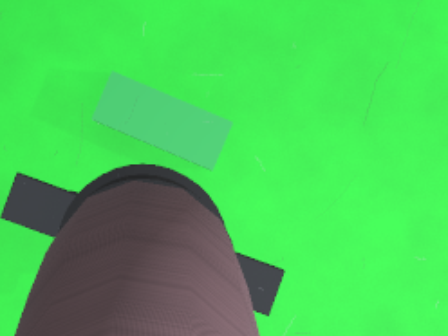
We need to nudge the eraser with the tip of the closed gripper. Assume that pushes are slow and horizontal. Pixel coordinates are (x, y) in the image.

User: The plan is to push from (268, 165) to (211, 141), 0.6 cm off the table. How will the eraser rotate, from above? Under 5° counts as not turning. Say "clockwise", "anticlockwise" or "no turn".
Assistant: no turn
